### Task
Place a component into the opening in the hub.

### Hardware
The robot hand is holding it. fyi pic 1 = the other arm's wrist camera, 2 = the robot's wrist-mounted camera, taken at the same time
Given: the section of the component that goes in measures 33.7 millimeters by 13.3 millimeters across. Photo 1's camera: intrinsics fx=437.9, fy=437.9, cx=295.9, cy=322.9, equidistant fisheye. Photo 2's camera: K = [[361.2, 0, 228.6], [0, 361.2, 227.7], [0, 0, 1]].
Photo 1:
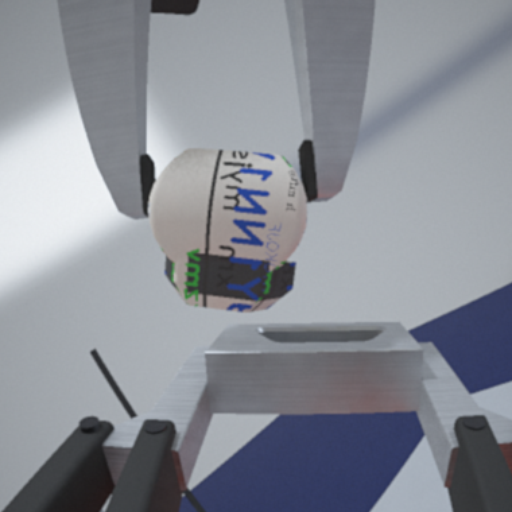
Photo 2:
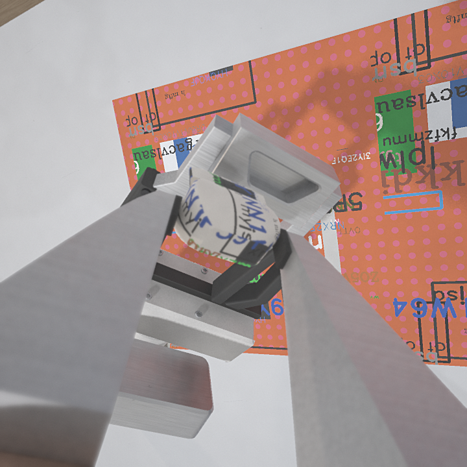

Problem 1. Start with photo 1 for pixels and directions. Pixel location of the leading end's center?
(220, 305)
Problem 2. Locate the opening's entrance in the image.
(321, 333)
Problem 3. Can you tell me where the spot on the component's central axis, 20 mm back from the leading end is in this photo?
(229, 223)
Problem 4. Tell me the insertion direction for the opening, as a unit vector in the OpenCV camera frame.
[0.02, 0.97, 0.22]
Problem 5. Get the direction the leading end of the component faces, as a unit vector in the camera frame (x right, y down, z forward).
[-0.12, 0.97, 0.21]
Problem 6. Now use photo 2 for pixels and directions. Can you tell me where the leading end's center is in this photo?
(219, 186)
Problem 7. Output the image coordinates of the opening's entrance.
(279, 183)
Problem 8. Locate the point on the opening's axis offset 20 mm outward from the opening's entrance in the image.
(285, 209)
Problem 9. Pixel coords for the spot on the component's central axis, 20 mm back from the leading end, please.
(226, 217)
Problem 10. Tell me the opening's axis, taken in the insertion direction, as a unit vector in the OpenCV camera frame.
[-0.01, -0.61, 0.79]
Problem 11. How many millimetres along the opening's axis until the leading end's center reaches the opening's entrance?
9.8 mm
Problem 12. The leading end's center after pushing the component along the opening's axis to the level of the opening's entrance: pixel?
(219, 174)
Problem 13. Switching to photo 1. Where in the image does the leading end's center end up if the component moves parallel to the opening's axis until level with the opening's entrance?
(223, 344)
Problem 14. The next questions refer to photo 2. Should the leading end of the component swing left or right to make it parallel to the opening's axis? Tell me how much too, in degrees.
7° right
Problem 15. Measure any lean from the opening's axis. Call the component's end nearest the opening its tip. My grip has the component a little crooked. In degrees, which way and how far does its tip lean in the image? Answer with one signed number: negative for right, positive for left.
7°
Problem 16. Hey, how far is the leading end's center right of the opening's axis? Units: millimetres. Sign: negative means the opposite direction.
-25.2
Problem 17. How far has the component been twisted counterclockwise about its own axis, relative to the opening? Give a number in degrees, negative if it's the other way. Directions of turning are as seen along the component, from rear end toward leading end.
0
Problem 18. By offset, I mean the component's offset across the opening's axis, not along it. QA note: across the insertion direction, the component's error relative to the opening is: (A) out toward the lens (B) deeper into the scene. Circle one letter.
A
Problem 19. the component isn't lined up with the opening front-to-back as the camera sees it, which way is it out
forward, toward the camera
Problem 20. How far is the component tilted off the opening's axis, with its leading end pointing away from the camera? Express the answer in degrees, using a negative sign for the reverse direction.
-4
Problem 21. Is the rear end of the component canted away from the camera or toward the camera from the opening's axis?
Away
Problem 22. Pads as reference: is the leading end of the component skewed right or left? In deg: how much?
12° left
